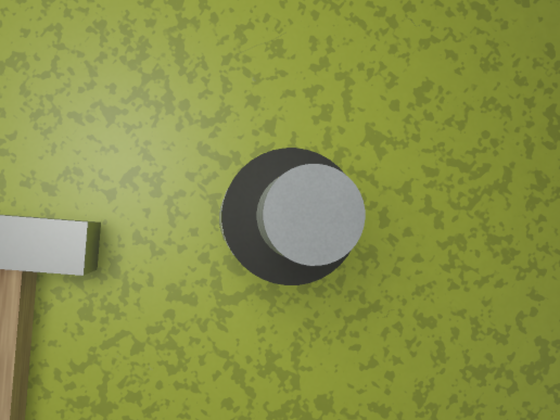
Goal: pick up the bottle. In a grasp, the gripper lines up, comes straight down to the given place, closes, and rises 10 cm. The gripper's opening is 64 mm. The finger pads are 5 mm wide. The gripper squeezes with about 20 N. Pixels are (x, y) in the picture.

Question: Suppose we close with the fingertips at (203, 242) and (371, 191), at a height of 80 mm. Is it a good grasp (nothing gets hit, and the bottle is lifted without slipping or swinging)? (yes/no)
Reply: yes
